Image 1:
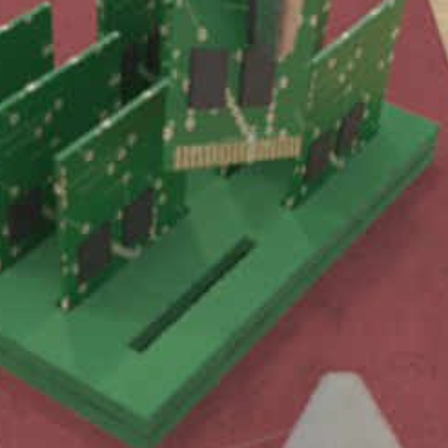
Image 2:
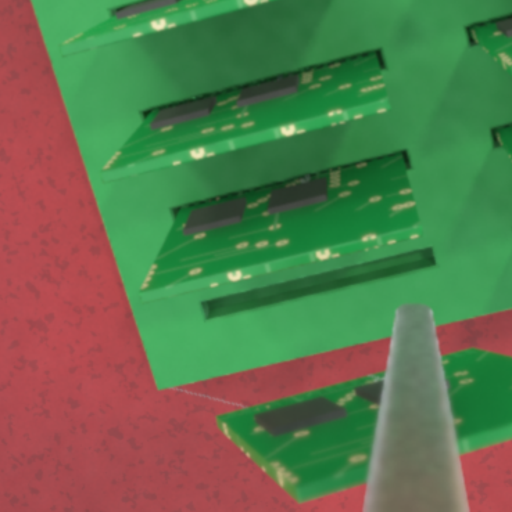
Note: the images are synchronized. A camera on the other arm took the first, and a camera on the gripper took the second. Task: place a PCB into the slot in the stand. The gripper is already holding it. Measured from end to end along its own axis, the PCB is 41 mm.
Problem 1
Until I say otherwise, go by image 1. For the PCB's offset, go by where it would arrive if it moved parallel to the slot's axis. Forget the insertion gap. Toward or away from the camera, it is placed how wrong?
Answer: Too far away from the camera
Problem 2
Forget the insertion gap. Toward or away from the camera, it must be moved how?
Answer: Toward the camera
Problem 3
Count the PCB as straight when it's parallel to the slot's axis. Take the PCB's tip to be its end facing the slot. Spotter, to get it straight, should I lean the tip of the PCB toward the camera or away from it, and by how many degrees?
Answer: Away from the camera, 27°
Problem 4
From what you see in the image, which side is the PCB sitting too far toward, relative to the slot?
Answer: The right
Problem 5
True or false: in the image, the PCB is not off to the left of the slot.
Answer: True
